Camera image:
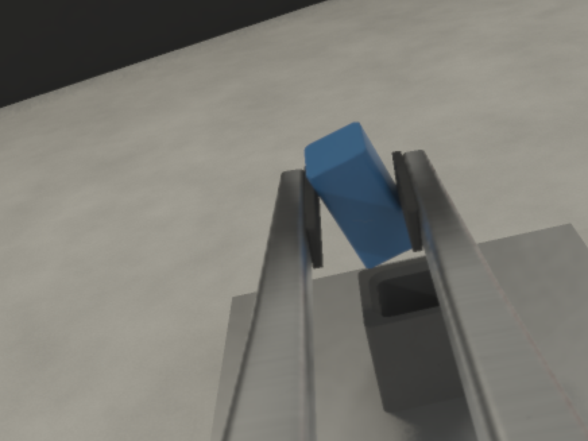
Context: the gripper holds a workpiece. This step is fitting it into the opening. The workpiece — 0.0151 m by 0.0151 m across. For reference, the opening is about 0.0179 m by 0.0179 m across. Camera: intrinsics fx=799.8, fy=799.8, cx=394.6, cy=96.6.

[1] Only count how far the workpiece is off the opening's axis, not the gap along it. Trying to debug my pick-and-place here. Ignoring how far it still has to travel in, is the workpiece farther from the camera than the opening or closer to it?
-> Farther
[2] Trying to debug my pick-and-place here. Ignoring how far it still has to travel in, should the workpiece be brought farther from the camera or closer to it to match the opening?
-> Closer
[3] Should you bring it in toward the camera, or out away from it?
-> In toward the camera
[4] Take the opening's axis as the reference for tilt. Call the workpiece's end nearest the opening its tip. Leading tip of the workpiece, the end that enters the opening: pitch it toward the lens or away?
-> Toward the lens
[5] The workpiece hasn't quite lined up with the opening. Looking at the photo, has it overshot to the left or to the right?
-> It has overshot to the left.
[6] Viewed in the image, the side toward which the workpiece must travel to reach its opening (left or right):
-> Right
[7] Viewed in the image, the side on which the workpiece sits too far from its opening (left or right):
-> Left
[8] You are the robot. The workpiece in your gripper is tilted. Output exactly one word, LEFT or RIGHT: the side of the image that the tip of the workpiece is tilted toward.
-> RIGHT
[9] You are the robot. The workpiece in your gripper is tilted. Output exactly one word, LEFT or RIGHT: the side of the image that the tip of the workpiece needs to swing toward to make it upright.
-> LEFT
